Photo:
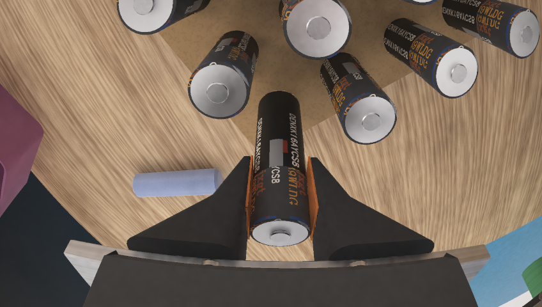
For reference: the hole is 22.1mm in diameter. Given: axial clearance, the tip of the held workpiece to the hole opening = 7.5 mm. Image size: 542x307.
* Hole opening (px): x=279, y=108
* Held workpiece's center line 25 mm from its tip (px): x=279, y=141
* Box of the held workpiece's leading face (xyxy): [258, 90, 299, 123]
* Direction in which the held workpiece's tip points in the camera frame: [0.01, -0.72, 0.69]
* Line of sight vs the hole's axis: 26°
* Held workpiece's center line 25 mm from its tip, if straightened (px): x=279, y=133
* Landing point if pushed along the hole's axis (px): x=278, y=101
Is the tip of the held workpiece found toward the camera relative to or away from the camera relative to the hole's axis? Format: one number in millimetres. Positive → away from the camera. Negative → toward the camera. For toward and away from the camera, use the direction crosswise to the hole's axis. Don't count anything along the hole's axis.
-4.3
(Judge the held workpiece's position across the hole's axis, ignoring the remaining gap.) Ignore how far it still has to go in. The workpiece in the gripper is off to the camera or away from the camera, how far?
To the camera, 4.3 mm.
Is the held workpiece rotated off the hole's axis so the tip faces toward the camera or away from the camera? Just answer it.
Toward
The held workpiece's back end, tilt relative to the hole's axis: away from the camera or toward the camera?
Away
